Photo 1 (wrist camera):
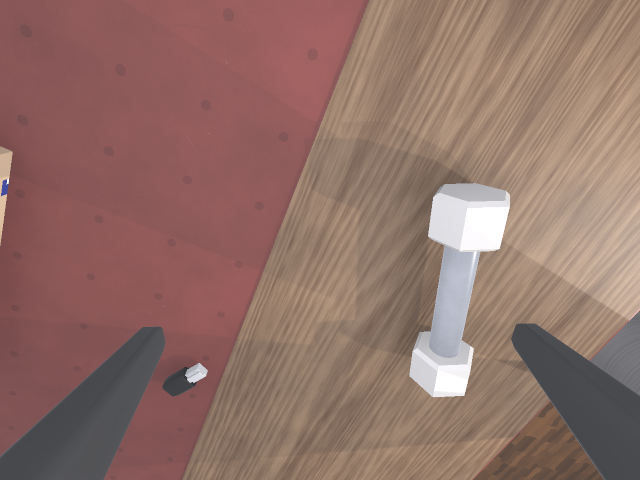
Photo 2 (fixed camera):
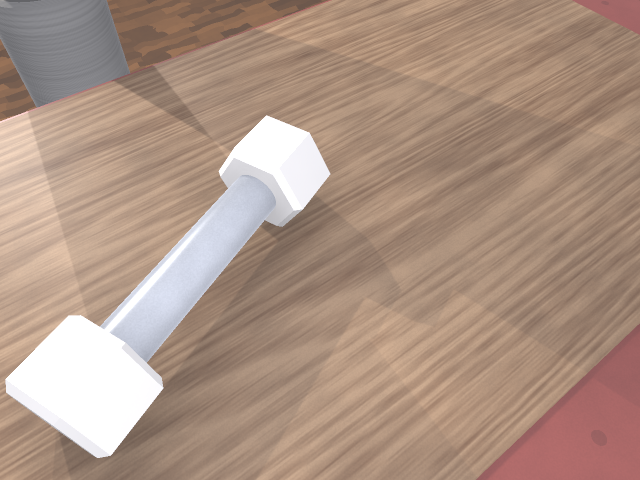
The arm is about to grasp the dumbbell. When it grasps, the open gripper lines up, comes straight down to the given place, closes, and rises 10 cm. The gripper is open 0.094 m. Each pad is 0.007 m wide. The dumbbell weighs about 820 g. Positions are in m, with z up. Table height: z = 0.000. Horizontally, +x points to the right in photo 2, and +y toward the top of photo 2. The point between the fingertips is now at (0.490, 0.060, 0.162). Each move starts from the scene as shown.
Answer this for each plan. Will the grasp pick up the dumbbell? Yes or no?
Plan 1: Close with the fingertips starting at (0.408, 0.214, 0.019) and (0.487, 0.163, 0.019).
Yes
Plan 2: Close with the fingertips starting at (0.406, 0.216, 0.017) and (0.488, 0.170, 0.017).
Yes
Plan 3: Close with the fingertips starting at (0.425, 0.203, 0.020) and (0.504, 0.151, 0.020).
Yes
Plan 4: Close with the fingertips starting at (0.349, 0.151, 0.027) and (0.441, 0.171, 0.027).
No
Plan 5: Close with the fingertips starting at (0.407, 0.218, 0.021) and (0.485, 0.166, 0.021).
Yes
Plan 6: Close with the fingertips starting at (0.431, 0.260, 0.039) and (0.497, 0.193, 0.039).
No
